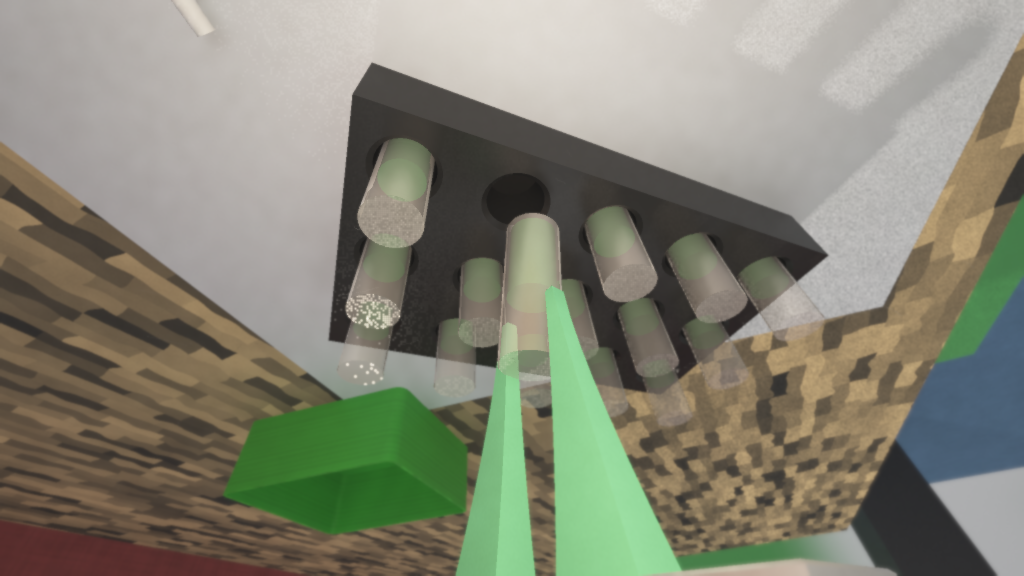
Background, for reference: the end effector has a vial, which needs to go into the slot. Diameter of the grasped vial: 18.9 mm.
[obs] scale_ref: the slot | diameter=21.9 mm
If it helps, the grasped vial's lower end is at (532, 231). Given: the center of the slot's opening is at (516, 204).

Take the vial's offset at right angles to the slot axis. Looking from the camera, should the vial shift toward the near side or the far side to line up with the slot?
Near side

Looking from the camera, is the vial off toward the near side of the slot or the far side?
Far side

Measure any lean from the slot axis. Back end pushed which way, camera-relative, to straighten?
Toward the camera.

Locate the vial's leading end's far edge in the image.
(535, 247)

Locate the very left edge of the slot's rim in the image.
(487, 208)

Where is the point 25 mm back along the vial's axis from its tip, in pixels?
(532, 285)

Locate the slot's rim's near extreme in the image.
(512, 178)

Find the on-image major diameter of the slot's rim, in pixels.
58

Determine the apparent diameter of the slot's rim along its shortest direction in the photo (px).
50

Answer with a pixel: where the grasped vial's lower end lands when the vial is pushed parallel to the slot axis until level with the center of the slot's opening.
(530, 212)
